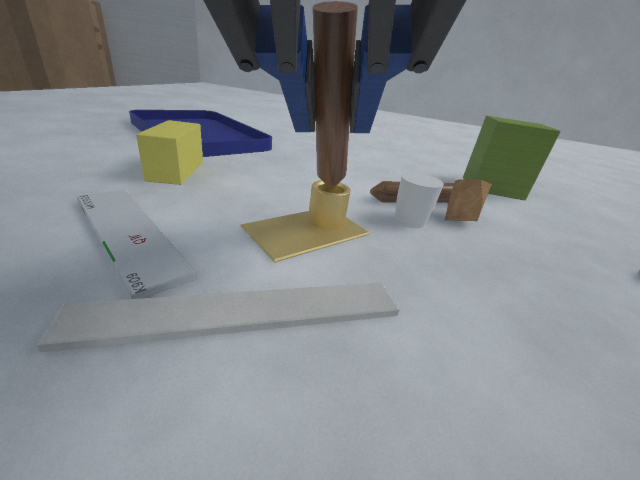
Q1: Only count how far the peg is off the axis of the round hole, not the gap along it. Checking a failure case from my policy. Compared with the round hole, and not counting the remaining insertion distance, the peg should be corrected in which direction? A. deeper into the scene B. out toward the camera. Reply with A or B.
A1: A

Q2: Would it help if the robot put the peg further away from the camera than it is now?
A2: Yes

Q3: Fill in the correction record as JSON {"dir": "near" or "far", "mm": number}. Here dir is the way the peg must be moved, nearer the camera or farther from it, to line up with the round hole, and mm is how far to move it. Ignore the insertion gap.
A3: {"dir": "far", "mm": 8.6}

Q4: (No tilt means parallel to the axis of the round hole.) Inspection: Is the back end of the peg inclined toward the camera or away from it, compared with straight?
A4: The back end is inclined 20° toward the camera.

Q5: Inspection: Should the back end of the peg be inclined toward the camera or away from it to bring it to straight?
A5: The back end should be inclined 20° away from the camera.

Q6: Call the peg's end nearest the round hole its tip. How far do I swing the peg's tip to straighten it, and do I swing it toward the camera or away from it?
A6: 20°, toward the camera

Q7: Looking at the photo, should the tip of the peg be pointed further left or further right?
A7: It should be pointed further left.
